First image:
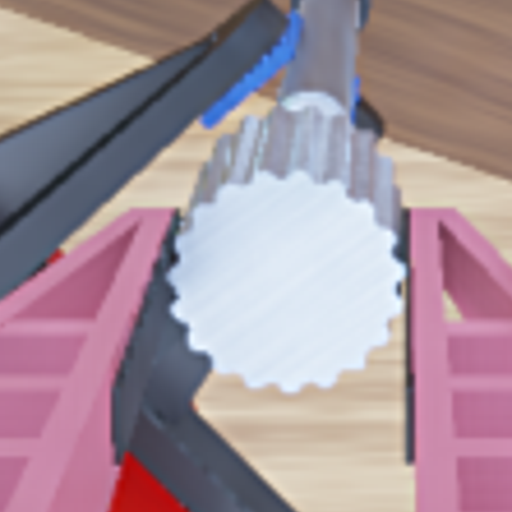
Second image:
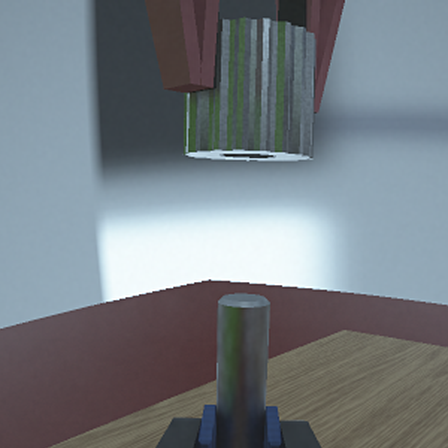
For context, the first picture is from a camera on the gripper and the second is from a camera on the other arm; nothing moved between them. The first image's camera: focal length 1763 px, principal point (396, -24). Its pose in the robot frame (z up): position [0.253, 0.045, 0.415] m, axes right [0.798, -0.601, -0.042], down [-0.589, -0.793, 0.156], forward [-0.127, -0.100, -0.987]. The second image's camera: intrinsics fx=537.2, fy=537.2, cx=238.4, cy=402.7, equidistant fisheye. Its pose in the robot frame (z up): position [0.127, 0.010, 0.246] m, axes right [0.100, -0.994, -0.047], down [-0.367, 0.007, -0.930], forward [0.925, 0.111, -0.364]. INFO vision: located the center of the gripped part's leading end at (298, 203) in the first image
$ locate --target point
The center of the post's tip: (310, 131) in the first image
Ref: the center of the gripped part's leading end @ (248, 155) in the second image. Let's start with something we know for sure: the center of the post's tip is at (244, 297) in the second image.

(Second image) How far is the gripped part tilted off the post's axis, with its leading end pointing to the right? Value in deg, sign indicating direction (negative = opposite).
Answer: 0
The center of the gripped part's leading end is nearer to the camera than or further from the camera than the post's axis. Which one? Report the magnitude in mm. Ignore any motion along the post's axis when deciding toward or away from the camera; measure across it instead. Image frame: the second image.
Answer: 0 mm
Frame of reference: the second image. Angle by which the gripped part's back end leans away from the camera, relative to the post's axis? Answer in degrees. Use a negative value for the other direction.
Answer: 0
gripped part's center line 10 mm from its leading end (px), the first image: (292, 241)
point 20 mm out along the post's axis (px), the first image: (300, 193)
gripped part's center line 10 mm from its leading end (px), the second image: (249, 94)
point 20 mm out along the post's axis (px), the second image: (247, 172)
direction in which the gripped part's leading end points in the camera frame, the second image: [-0.03, 0.93, 0.37]
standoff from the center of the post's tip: 23 mm
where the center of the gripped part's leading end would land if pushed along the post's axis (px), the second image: (244, 297)
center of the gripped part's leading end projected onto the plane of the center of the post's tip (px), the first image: (310, 131)
